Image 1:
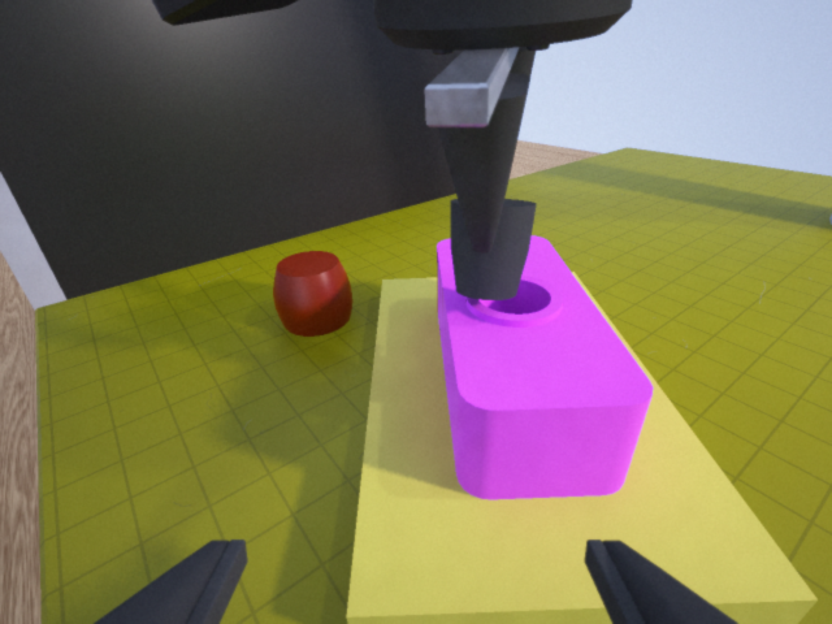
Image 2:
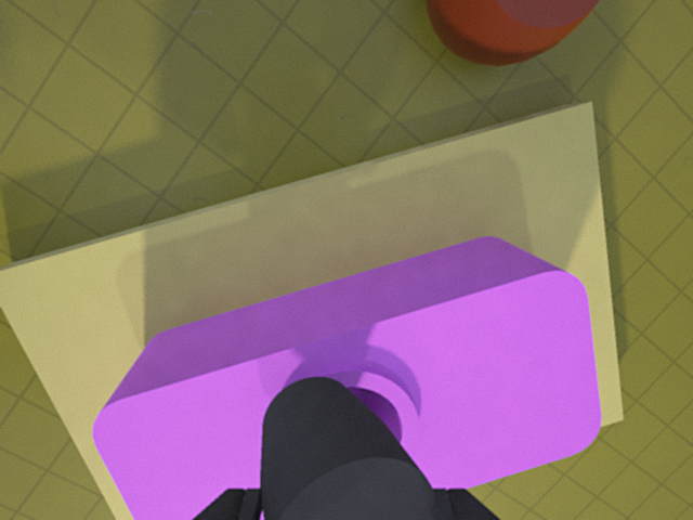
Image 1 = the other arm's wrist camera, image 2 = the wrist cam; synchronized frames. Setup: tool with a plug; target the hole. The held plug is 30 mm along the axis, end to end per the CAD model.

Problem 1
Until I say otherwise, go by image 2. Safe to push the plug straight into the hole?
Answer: No. Tilt the plug's tail end 12 deg left, pivoting on its leading end. Move the plug 7.8 mm right and 9.9 mm farther from the camera. Then guide it straight in.
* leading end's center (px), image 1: [486, 291]
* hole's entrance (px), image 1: [513, 295]
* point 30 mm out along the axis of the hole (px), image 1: [520, 213]
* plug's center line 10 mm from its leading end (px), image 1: [488, 262]
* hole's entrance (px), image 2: [347, 436]
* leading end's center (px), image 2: [310, 419]
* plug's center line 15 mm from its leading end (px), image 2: [330, 468]
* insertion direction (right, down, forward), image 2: [-0.11, -0.27, 0.96]
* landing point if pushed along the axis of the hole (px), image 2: [309, 404]
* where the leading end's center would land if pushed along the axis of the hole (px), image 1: [485, 305]
